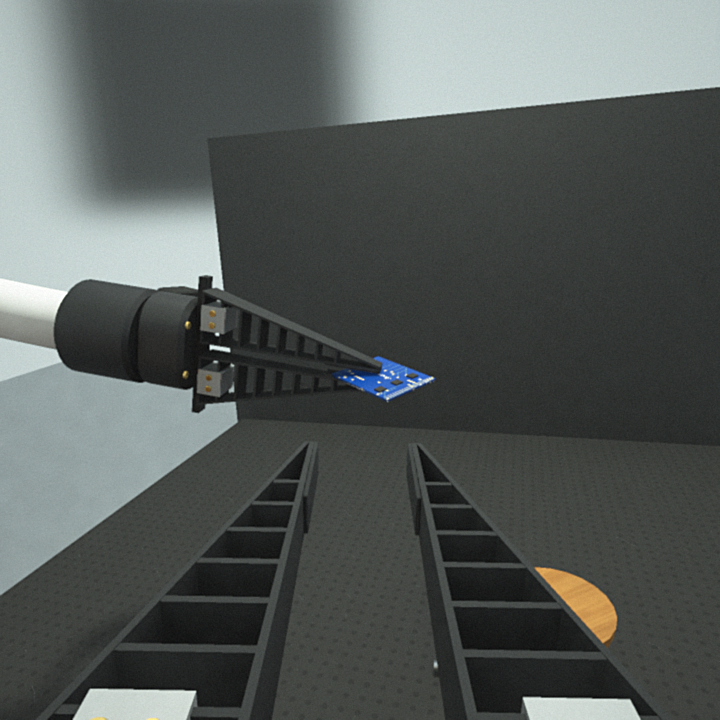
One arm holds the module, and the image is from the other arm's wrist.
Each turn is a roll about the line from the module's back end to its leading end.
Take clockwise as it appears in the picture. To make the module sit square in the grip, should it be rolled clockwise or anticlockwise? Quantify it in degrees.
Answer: Clockwise, 12°
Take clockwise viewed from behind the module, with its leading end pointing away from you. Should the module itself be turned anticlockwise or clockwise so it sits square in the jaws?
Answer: Anticlockwise
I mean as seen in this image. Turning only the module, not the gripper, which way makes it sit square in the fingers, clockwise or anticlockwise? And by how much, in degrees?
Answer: Clockwise, 12°
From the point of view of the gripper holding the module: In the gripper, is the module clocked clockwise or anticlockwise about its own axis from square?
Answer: Clockwise
